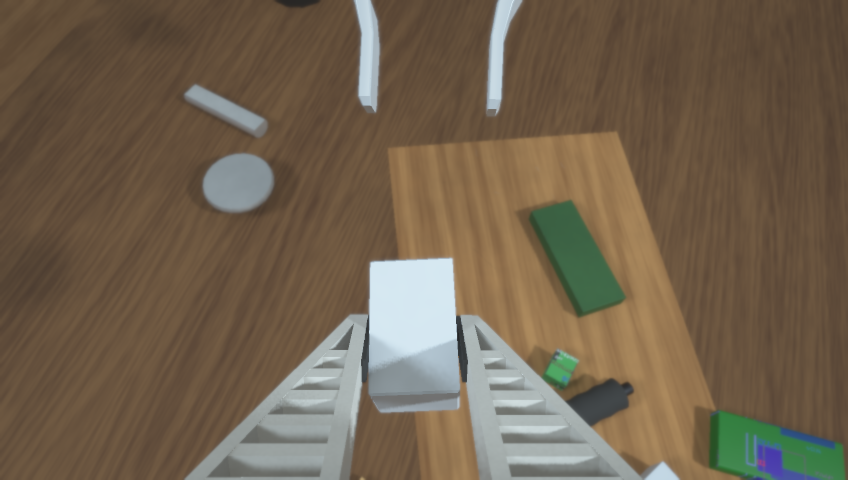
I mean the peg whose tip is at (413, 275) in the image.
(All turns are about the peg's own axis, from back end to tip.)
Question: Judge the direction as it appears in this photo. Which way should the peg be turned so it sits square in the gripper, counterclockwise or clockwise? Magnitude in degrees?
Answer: clockwise, 4°
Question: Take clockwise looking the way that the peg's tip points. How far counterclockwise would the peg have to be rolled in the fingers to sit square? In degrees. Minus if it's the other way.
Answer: -4
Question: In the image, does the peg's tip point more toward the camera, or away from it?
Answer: away
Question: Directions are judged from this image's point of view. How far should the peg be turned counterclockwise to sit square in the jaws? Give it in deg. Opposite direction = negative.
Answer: -4
